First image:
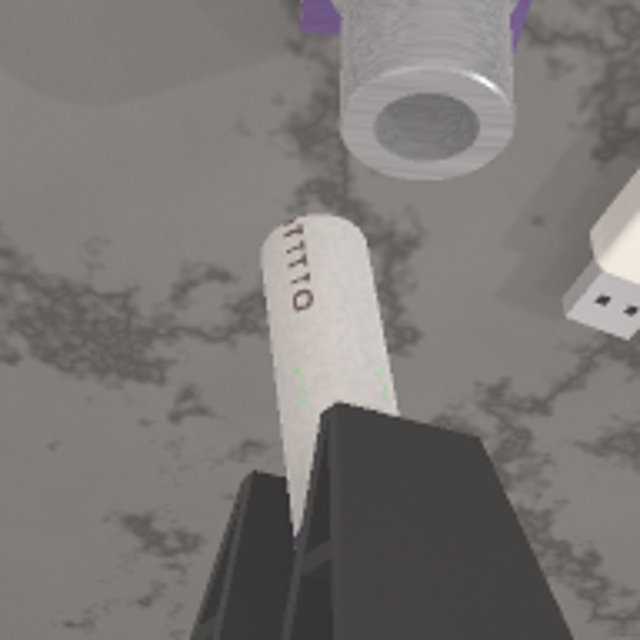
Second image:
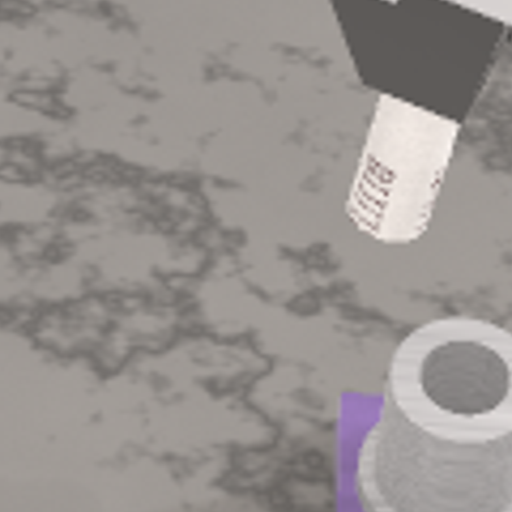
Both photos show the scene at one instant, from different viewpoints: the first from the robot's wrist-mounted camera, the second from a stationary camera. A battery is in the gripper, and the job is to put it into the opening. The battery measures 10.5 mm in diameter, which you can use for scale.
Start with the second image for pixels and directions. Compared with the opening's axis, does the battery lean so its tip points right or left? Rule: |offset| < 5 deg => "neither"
left
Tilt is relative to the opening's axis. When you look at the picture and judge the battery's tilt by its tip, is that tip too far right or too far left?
The tip is too far left.
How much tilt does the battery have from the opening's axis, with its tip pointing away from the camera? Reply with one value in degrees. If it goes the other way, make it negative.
-11
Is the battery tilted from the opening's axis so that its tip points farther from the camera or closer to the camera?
closer
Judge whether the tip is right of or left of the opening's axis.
left
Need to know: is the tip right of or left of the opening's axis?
left
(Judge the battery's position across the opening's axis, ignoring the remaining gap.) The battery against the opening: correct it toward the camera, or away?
toward the camera
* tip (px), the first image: (313, 250)
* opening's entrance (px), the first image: (426, 128)
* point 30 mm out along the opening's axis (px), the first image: (427, 359)
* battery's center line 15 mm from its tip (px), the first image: (331, 368)
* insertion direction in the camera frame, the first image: [0.02, -0.89, 0.45]
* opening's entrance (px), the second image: (465, 377)
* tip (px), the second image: (386, 215)
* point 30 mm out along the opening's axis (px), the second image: (492, 242)
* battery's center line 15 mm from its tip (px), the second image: (414, 129)
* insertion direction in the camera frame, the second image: [-0.03, 0.57, 0.82]
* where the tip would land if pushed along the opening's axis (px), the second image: (369, 320)
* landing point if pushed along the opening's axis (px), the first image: (321, 68)
